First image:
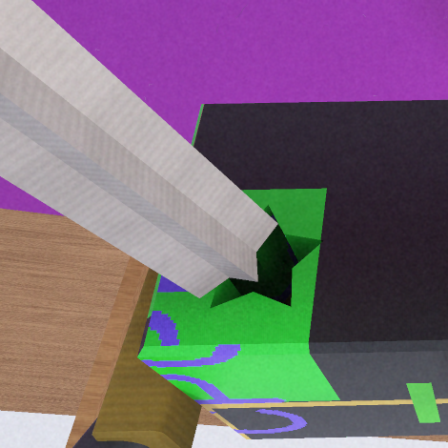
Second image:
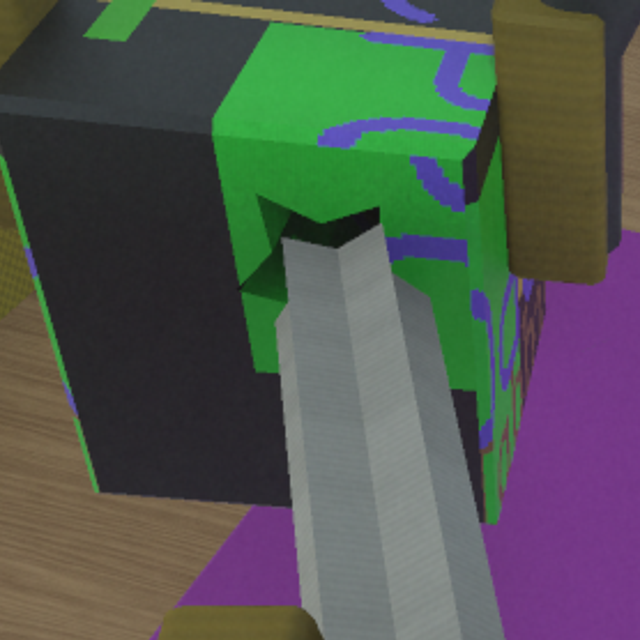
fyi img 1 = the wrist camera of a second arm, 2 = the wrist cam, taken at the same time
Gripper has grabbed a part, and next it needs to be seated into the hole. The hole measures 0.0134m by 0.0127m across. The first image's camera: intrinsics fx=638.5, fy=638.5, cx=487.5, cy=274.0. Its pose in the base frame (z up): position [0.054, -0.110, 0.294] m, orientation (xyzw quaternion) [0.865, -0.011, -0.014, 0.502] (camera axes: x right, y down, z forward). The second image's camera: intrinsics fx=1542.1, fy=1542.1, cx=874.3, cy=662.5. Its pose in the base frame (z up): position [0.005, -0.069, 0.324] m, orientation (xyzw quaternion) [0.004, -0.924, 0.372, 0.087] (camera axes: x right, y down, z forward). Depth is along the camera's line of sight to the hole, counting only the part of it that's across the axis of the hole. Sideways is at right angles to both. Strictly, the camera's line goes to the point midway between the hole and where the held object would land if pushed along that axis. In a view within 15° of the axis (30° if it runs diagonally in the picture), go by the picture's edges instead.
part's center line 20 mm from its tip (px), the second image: (373, 453)
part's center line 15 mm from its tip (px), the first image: (123, 170)
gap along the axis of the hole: 1.9 mm
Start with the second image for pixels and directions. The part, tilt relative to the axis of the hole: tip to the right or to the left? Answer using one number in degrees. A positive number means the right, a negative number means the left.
-14.5
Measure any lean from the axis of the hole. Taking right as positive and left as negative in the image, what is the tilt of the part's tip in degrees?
-14.5°
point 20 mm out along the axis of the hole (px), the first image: (178, 132)
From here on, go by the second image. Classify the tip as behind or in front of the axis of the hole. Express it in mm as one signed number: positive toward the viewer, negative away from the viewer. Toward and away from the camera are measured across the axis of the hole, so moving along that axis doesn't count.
1.1
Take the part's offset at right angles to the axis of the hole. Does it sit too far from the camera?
No.
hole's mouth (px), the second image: (327, 272)
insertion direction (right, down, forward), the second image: [-0.03, -0.71, 0.71]
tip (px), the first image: (235, 254)
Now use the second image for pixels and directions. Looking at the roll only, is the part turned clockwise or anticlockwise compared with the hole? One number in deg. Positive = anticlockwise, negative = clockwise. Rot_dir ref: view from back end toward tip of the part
6.7
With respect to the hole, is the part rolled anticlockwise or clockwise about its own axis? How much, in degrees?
6.7 deg anticlockwise
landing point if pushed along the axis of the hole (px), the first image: (241, 263)
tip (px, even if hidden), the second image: (347, 283)
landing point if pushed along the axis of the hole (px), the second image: (352, 269)
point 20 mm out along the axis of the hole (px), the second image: (255, 442)
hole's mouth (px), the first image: (258, 259)
